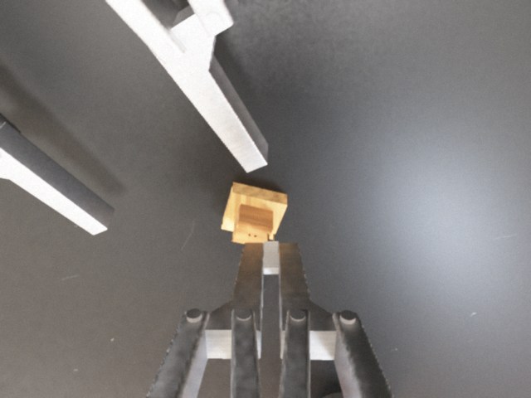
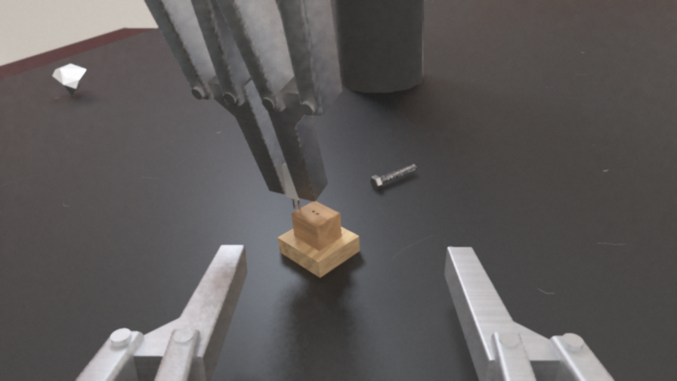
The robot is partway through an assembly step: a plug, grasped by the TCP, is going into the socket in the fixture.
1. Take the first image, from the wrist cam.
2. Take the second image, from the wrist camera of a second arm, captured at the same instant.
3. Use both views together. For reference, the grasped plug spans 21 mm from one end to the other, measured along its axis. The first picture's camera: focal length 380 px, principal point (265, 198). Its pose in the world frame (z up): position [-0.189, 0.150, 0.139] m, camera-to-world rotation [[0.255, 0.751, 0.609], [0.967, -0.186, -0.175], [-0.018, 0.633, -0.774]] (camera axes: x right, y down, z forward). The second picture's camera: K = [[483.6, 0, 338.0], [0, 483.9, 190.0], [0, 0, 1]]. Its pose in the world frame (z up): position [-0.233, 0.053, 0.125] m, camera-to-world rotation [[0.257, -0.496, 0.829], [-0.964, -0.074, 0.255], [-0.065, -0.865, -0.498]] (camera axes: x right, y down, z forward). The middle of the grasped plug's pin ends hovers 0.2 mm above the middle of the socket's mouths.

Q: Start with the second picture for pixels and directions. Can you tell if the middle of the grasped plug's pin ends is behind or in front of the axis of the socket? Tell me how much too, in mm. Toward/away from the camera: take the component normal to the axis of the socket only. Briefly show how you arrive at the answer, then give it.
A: The second picture: tip at (297, 209), socket at (315, 212)
The first picture: tip at (271, 234), socket at (252, 235)
Let g be the gap along the axis, d the offset away from the second picture's camera, and s the offset to the right in the second picture
s ≈ -7.2 mm
In the second picture it looks 2.3 mm out along the axis: 0.85 g + 0.53 d + 0.01 s = 2.3
In the first picture it looks 8.2 mm across the axis (right is positive): 0.65 d - 0.76 s = 8.2
Solving: g = 0.2 mm, d = 4.2 mm
Final answer: 4.2 mm behind
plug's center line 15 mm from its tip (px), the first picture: (271, 259)
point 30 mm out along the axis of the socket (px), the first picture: (248, 291)
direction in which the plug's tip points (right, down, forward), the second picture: [0.08, 0.85, 0.51]
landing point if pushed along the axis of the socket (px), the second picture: (297, 209)
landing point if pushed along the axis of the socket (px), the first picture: (271, 234)
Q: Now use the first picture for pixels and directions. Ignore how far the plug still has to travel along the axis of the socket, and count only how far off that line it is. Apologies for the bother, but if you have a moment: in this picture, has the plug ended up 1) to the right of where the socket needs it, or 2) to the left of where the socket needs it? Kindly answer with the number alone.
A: 1
